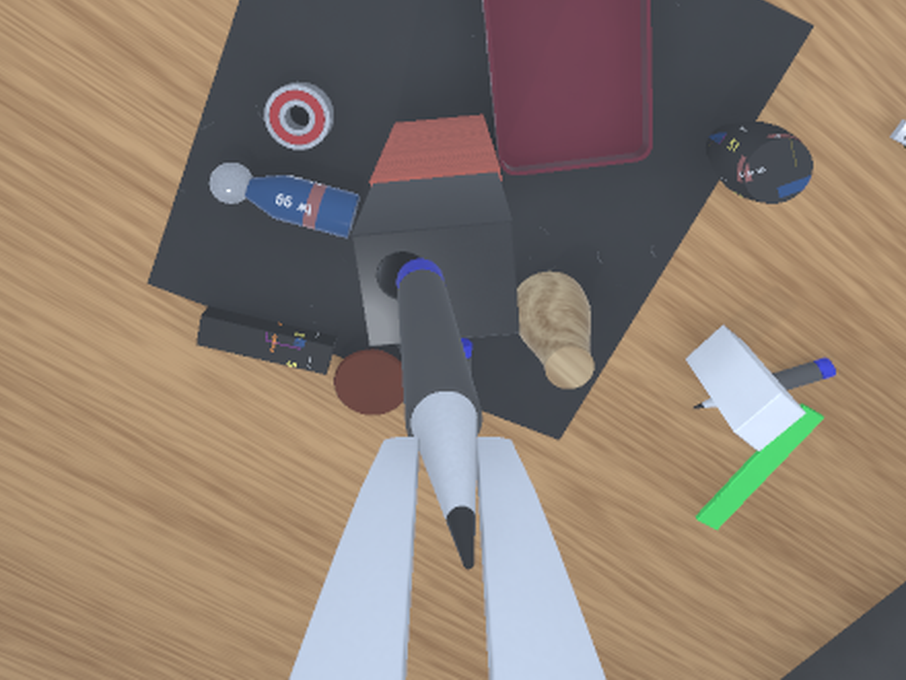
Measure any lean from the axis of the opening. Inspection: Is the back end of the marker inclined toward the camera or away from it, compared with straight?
The back end is inclined 7° toward the camera.
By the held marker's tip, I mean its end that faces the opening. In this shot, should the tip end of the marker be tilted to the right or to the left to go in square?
It should be tilted to the right.
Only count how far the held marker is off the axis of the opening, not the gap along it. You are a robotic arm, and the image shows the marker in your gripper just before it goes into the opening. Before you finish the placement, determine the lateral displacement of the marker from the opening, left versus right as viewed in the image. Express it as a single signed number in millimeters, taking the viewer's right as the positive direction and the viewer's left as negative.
+5 mm
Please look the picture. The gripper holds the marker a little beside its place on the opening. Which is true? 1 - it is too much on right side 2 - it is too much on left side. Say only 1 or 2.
1
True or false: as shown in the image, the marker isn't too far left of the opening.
True
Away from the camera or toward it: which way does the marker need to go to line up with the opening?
away
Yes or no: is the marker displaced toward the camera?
Yes
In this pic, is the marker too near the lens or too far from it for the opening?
Too near
